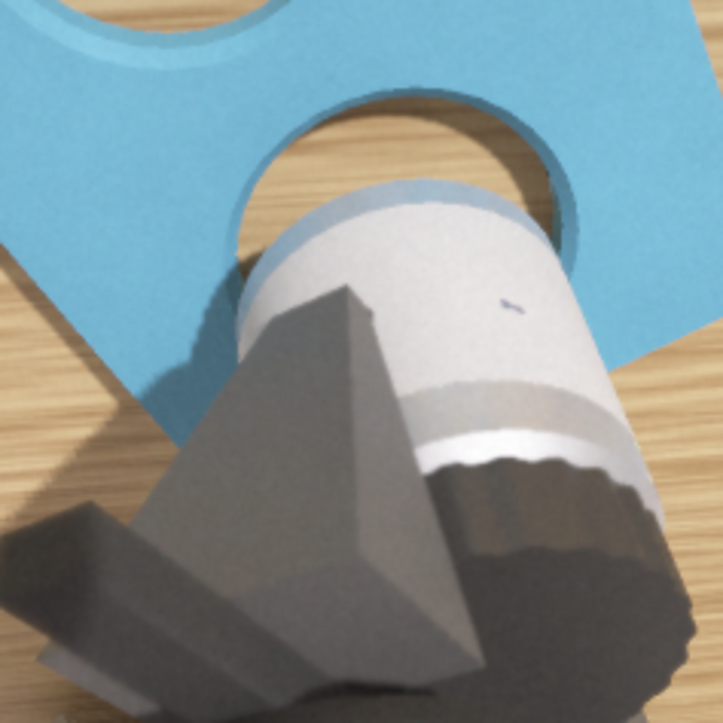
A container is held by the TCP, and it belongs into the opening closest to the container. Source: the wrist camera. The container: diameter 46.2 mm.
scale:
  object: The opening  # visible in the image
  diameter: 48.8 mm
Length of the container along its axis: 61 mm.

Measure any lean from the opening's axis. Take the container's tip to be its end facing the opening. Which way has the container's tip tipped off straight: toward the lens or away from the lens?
Toward the lens, by 7.4°.

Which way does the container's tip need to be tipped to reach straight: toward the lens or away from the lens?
Away from the lens, by 7.4°.

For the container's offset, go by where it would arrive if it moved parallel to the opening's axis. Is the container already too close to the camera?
No

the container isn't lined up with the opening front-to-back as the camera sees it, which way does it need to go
forward, toward the camera

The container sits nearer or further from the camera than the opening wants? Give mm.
Further, 1 mm.

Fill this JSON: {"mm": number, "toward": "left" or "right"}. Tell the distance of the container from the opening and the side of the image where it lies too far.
{"mm": 3, "toward": "left"}

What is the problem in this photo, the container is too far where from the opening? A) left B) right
A

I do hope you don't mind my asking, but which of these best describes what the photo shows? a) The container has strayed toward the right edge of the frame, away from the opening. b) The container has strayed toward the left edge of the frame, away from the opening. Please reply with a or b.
b
